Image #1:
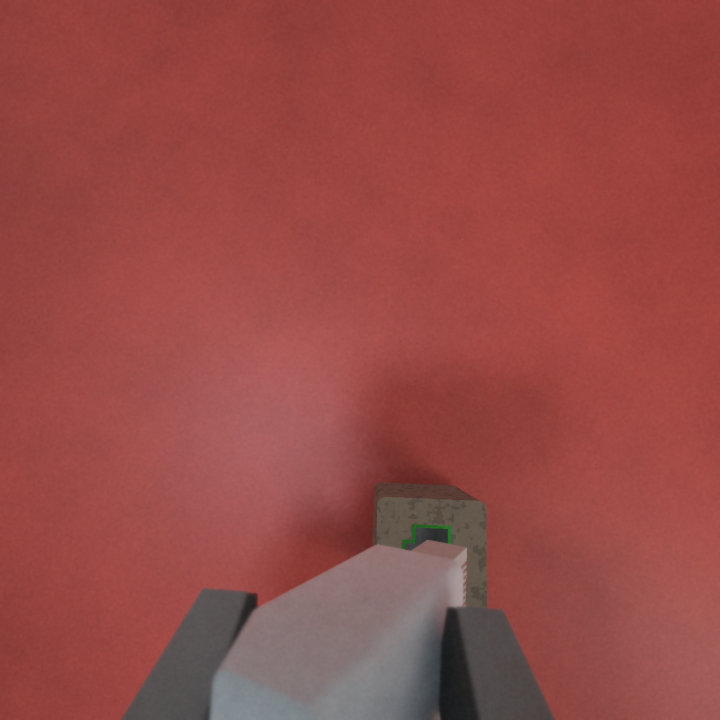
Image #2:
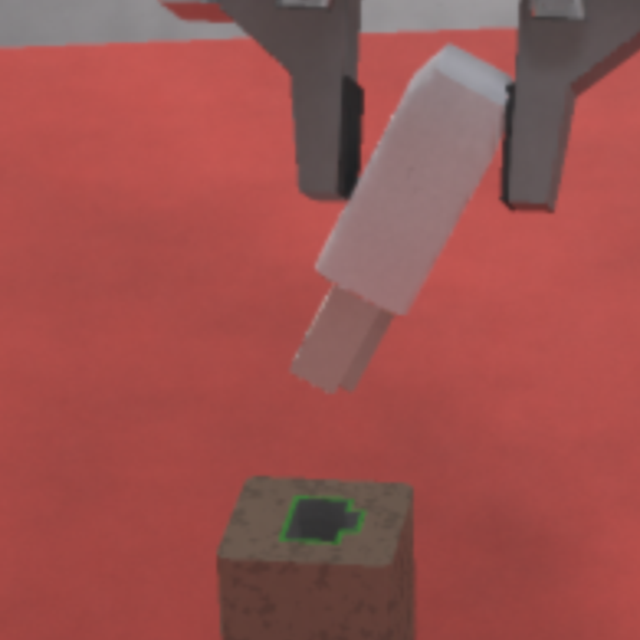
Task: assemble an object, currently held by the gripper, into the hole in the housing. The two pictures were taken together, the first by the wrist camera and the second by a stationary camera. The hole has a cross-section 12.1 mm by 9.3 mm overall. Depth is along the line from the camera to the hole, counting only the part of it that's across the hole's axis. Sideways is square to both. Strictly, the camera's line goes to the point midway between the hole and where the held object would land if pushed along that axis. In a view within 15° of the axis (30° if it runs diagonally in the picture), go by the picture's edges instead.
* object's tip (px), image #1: (446, 580)
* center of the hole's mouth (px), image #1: (431, 557)
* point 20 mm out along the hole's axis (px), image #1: (449, 590)
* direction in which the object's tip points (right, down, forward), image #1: [0.47, 0.12, 0.87]
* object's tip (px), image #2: (318, 367)
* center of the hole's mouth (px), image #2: (316, 519)
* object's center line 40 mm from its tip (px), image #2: (453, 115)
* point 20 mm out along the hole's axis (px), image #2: (312, 387)
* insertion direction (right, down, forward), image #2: [-0.01, 0.88, 0.48]
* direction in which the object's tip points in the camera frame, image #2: [-0.46, 0.77, 0.45]
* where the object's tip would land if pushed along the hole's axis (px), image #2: (323, 530)
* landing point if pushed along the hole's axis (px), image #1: (424, 542)
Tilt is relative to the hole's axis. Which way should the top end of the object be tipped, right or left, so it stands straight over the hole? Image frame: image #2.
It should be tipped left.
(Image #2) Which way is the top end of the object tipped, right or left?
It's tipped right.
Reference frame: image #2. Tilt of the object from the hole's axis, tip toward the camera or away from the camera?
away
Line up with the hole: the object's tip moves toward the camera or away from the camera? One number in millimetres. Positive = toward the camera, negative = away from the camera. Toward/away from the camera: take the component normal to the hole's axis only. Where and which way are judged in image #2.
-3
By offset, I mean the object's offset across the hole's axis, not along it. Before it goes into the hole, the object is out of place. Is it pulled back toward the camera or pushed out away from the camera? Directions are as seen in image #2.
Pulled back
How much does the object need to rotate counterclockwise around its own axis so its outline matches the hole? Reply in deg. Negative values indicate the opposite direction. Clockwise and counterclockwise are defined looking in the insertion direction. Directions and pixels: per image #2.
1
